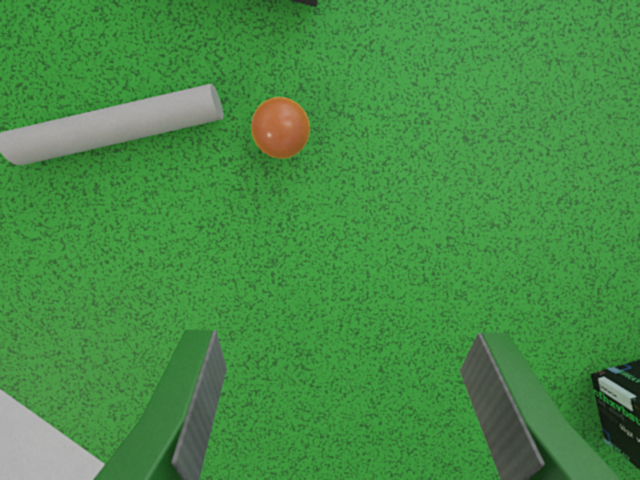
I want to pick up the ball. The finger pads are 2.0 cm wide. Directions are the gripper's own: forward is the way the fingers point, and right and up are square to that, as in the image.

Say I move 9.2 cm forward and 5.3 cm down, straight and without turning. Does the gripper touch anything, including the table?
Yes.
